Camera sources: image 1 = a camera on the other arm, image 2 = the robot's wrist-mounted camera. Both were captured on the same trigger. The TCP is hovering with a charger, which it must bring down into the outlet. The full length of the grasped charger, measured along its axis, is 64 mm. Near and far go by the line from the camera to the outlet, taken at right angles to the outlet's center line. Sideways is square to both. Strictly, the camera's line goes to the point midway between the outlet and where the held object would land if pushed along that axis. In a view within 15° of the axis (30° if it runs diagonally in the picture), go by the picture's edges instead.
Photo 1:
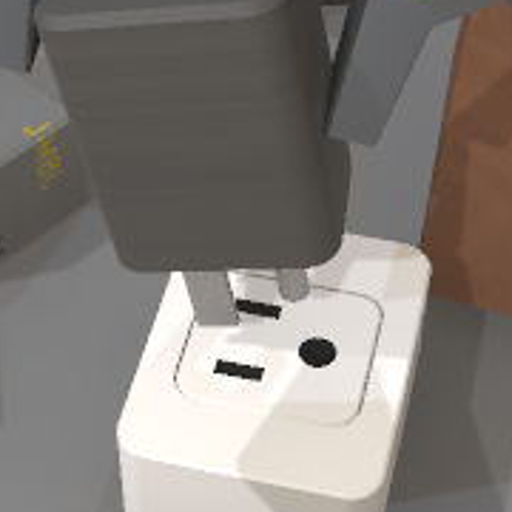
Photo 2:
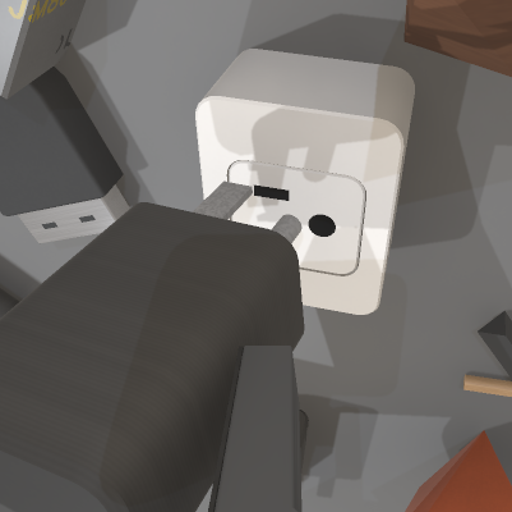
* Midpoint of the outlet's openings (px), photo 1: [280, 345]
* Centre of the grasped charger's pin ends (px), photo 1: [258, 293]
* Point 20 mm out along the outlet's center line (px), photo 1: [283, 260]
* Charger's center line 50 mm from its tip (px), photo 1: [190, 42]
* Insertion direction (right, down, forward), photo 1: [0.07, 0.62, 0.78]
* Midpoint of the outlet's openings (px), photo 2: [295, 221]
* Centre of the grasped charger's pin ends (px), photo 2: [265, 217]
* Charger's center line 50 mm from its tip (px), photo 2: [102, 408]
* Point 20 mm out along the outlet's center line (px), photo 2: [269, 284]
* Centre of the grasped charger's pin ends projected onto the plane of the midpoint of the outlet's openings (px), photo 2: [273, 200]
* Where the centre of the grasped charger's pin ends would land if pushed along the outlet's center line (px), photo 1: [257, 318]
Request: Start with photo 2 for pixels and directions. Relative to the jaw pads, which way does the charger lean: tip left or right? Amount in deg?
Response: Right, 20.6°
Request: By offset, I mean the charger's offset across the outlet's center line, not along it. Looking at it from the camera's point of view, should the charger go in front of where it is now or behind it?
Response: behind
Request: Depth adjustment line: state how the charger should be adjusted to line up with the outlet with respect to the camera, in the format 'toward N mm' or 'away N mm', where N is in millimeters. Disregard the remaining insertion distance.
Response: away 2.7 mm
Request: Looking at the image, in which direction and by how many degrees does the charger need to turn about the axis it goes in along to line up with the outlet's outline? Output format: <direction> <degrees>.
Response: clockwise 5.6
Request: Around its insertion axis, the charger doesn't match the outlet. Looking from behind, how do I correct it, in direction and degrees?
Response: Clockwise by 5.6°
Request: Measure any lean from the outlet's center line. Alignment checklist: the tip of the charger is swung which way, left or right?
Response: right
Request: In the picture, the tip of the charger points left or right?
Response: right
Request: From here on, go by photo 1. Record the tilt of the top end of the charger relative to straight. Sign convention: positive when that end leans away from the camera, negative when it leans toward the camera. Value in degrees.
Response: 2.6°
